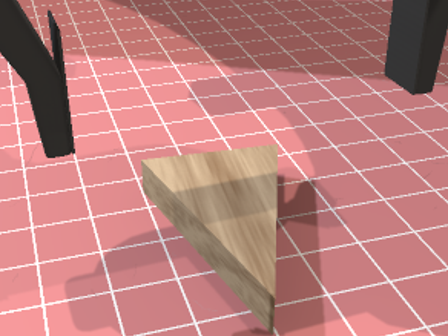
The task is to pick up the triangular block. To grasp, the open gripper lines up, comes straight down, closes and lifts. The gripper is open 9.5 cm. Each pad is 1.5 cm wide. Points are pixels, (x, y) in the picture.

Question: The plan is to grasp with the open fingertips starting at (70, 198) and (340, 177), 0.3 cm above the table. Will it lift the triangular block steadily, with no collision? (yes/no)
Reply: yes
